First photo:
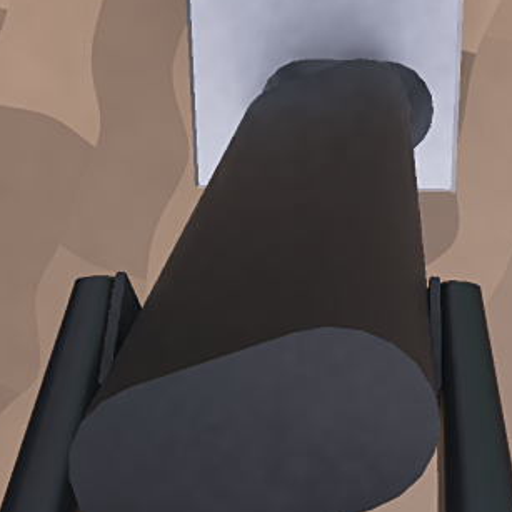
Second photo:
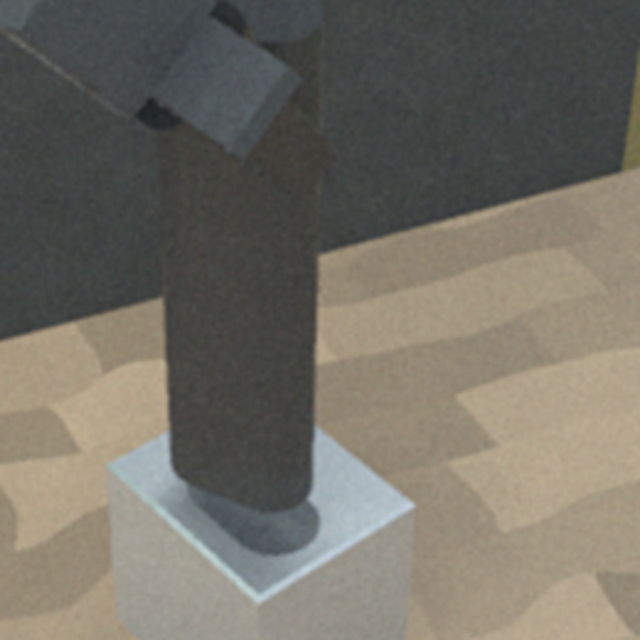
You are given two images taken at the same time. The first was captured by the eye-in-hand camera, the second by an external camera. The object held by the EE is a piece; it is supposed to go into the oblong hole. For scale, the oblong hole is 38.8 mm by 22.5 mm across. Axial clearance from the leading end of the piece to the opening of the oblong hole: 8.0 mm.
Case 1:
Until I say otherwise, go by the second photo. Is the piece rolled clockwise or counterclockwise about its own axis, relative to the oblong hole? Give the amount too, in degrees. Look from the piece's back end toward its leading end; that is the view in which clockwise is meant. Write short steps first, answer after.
Across its leading end, its midline runs from x=176, y=445 to x=307, y=496
Matched to the oblong hole, that would run from x=194, y=431 to x=290, y=512
So it's rolled about 21° counterclockwise
So: counterclockwise, 21°
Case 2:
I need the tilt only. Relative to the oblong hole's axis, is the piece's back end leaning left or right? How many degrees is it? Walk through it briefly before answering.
Leading end at x=241, y=470
50 mm back along its center line: x=239, y=311
If it were straight, that would be at x=239, y=311
The difference has a component of 0.0 px right
At about 4.41 px/mm, that's 0.0 / 4.41 = 0.0 mm
Its back end leans asin(0.0 / 50) = 0° that way
So: 0°
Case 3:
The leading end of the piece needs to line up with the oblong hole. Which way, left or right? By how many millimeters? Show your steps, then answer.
Leading end at x=241, y=470, oblong hole at x=253, y=503
Gap along the axis ≈ 8.0 mm
Pushed straight in, it lands at x=241, y=494
Its miss has a component of 11.7 px left
Scale that way ≈ 4.08 px/mm
Offset = 11.7 / 4.08 = 2.9 mm
So: right, 2.9 mm
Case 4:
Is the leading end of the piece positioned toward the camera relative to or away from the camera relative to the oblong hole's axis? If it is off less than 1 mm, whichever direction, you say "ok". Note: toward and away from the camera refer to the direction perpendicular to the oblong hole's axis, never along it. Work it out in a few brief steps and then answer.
The second photo: leading end at x=241, y=470, oblong hole at x=253, y=503
The first photo: leading end at x=325, y=119, oblong hole at x=346, y=109
Let g be the gap along the axis, d the offset away from the second photo's camera, and s the offset to the right in the second photo
s ≈ -2.9 mm
In the second photo it looks 7.9 mm out along the axis: 0.71 g + 0.71 d = 7.9
In the first photo it looks -4.2 mm across the axis (right is positive): -0.85 d + 0.52 s = -4.2
Solving: g = 8.0 mm, d = 3.2 mm
So: away
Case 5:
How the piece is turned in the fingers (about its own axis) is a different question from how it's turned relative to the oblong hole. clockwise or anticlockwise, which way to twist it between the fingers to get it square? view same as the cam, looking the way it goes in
clockwise
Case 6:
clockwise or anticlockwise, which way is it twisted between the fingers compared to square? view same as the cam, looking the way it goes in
anticlockwise
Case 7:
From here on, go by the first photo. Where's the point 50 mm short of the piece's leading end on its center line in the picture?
x=309, y=192
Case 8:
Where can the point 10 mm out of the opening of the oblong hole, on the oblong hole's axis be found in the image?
x=345, y=121
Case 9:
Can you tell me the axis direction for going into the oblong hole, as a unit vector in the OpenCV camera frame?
[-0.02, -0.34, 0.94]
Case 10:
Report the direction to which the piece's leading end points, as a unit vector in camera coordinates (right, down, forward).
[-0.02, -0.34, 0.94]
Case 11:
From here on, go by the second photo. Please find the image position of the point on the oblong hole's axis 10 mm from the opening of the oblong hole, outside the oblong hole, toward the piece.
x=253, y=473
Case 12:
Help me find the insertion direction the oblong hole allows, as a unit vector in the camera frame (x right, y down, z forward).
[0.01, 0.78, 0.63]
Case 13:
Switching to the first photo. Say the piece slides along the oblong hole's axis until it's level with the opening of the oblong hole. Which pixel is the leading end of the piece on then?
x=327, y=110
